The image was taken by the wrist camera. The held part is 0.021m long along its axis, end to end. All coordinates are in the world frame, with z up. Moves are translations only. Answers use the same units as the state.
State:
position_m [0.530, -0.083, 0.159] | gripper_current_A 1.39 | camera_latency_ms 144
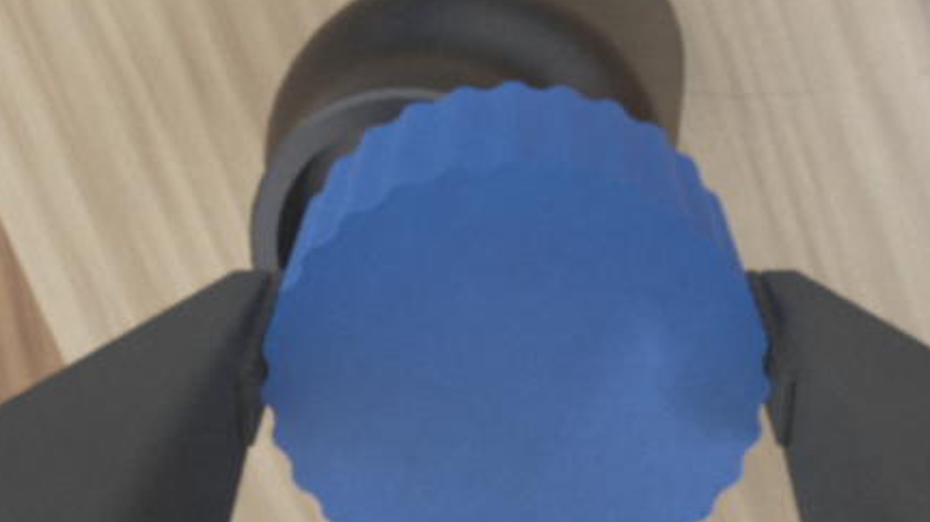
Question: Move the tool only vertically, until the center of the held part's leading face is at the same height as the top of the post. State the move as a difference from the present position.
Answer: [0.000, 0.000, -0.012]
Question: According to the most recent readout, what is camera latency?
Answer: 144 ms
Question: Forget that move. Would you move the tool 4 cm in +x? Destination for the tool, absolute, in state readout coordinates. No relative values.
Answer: [0.570, -0.083, 0.159]
